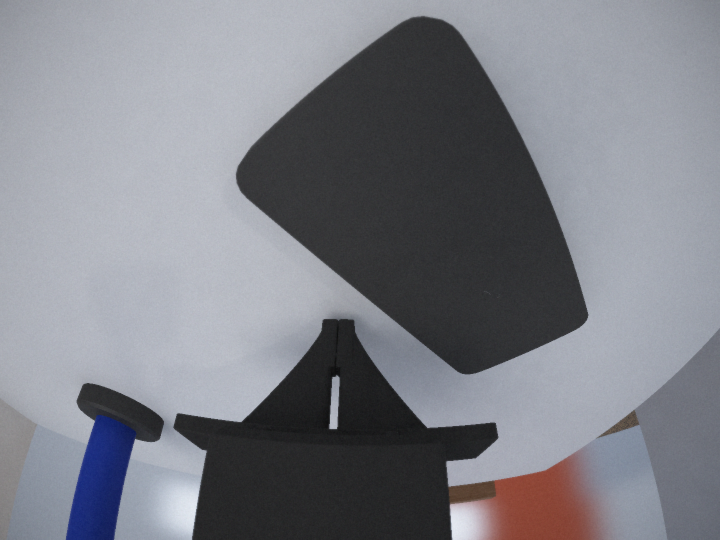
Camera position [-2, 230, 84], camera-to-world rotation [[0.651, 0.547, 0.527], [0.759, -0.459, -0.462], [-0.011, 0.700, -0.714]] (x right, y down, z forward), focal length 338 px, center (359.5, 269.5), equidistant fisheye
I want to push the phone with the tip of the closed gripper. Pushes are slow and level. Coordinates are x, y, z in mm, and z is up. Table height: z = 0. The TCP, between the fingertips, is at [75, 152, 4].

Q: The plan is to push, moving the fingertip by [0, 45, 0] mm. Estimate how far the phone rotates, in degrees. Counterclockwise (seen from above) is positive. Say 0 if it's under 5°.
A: 0
